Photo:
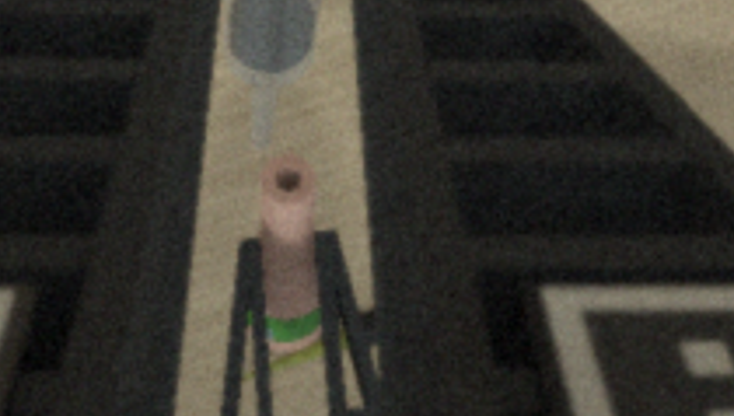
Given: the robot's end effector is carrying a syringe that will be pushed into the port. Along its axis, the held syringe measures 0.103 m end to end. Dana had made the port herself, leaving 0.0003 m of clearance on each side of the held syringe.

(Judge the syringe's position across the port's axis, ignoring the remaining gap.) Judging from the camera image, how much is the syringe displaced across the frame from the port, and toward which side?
4.8 mm toward the left
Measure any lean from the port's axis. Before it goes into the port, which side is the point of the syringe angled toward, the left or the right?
It's angled toward the left.
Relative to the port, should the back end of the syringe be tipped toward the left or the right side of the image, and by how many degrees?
Toward the left side, 3 degrees
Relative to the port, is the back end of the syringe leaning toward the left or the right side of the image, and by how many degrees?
Toward the right side, 3 degrees
